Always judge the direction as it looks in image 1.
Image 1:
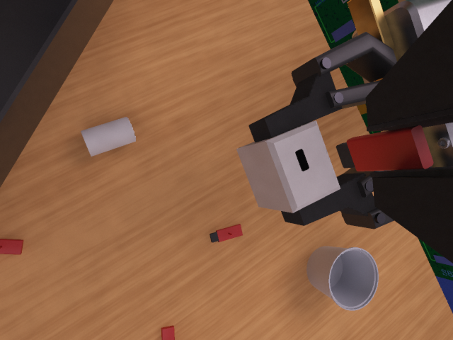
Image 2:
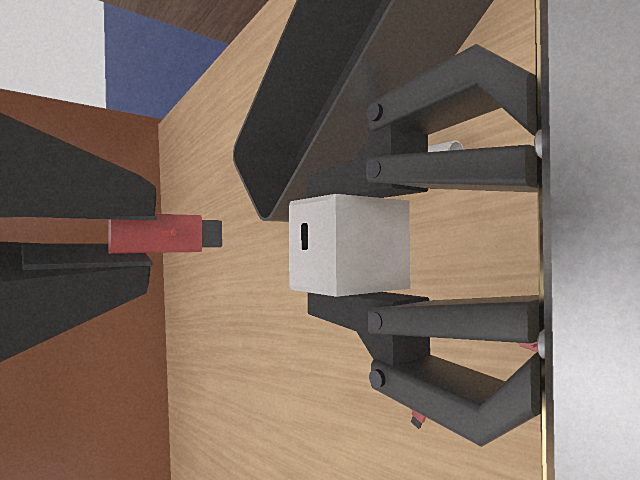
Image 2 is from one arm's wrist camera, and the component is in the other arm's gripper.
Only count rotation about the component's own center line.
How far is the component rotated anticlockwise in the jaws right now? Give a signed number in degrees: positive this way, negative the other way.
+18
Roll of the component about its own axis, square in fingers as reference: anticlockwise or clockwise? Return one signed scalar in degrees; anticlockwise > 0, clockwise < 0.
+18
